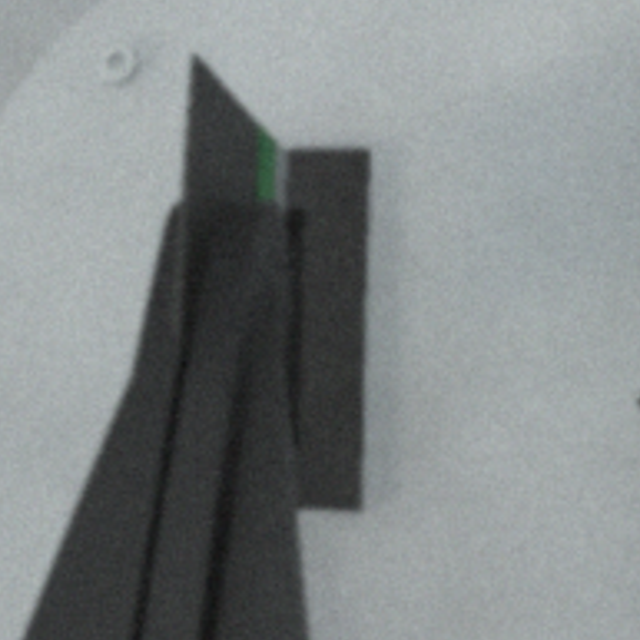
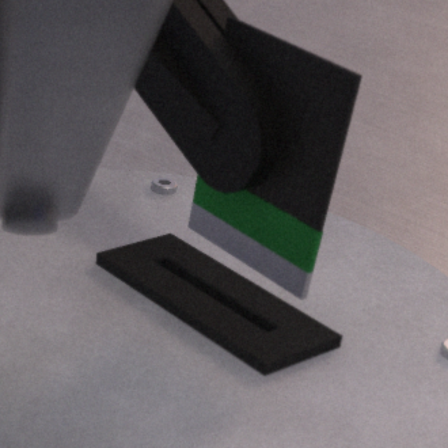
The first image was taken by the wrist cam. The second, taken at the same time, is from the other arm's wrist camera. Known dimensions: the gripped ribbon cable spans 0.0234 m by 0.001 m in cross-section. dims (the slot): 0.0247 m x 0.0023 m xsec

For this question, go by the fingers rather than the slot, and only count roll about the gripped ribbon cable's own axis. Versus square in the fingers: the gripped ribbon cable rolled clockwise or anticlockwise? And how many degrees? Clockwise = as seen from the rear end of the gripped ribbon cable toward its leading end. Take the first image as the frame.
0°

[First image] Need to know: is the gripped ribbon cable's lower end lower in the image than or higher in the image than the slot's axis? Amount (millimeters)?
Higher, 4.9 mm

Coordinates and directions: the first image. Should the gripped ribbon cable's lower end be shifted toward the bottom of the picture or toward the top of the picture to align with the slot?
Down

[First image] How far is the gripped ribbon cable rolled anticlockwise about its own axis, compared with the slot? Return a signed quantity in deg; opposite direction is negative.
0

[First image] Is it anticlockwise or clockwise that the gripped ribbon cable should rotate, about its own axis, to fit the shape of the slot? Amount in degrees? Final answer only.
0°

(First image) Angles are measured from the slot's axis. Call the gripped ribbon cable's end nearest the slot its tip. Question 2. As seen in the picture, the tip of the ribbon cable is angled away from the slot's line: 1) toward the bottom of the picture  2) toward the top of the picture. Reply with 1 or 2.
1

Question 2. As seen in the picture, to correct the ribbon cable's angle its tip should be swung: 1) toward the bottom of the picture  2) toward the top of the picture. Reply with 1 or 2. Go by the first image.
2

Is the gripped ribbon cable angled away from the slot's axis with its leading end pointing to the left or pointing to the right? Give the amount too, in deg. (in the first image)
Right, 1°
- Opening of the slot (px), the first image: [291, 326]
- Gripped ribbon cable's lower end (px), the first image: [276, 267]
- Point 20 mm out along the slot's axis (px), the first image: [243, 298]
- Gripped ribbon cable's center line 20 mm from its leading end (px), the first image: [220, 221]
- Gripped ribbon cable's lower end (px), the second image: [244, 261]
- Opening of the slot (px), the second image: [214, 292]
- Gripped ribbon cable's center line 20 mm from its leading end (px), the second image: [274, 125]
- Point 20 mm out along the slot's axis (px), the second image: [233, 163]
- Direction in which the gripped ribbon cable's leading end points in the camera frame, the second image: [-0.13, 0.82, 0.56]
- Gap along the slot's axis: 7.3 mm
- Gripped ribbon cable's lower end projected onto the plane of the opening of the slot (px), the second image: [237, 306]
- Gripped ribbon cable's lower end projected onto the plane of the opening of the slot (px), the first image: [292, 278]

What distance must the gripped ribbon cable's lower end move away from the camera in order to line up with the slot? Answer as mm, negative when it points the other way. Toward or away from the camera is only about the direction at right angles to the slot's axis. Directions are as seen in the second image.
3.3

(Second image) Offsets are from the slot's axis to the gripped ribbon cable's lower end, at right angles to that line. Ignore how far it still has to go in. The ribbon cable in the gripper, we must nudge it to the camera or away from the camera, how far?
Away from the camera, 3.3 mm.

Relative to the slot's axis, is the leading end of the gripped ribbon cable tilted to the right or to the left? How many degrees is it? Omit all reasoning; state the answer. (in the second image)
Left, 3°

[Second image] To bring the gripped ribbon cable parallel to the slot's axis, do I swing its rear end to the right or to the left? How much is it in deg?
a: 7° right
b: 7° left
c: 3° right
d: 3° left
d
